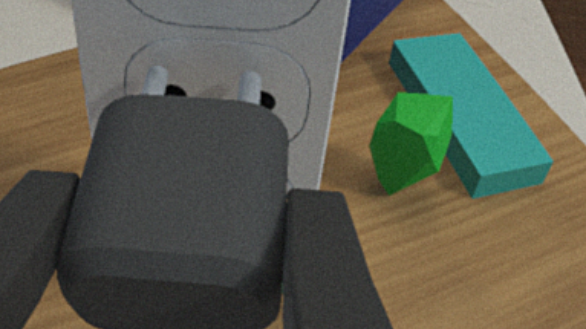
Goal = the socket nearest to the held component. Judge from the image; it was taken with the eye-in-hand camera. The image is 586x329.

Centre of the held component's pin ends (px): (204, 74)
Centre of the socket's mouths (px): (216, 98)
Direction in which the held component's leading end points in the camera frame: [0.06, -0.77, 0.63]
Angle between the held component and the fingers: 23.8°
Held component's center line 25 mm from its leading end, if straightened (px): (188, 164)
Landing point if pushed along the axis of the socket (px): (205, 68)
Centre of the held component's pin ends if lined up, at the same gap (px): (215, 105)

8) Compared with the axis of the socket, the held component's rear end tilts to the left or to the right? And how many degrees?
0.0°

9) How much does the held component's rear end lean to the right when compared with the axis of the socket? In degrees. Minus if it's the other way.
0.0

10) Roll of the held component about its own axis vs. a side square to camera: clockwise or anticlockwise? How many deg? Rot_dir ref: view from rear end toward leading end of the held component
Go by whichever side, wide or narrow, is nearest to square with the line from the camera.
7.9° anticlockwise

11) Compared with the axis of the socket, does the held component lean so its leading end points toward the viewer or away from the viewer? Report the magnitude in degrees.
0.0°

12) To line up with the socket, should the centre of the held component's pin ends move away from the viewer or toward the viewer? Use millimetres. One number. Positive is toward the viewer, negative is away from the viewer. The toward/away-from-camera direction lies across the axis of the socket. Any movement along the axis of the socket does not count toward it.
-7.9

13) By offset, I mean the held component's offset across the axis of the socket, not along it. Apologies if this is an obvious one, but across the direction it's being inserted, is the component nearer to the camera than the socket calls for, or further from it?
nearer
